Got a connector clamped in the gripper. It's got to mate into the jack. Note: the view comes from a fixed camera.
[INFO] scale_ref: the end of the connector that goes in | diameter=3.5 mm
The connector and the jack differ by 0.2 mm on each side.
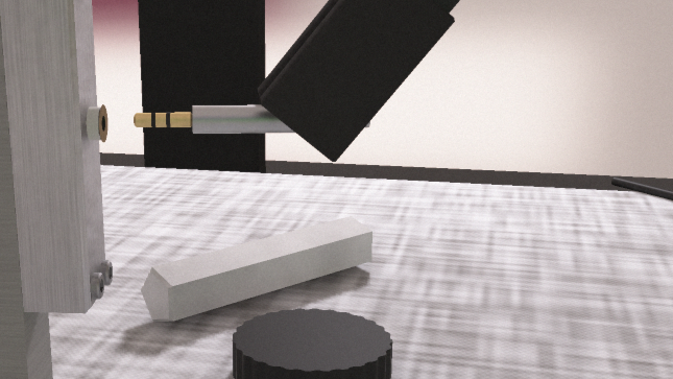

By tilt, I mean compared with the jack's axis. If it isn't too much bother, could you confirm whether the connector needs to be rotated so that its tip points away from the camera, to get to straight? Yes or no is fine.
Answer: Yes

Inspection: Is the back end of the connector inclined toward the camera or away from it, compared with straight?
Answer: The back end is inclined 6° away from the camera.

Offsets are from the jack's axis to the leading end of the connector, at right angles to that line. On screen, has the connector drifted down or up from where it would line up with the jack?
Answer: Up

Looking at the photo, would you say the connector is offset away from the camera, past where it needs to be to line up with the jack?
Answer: No
